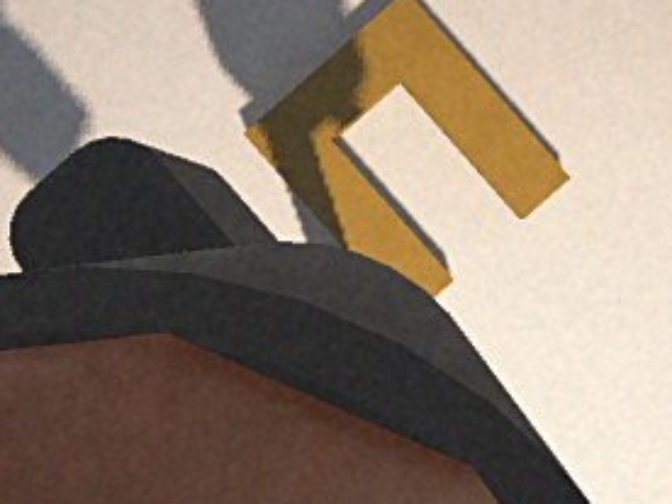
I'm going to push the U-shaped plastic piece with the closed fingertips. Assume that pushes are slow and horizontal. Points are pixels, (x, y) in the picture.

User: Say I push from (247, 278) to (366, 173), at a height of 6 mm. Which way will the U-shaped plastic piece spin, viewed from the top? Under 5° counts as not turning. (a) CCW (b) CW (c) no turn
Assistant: c
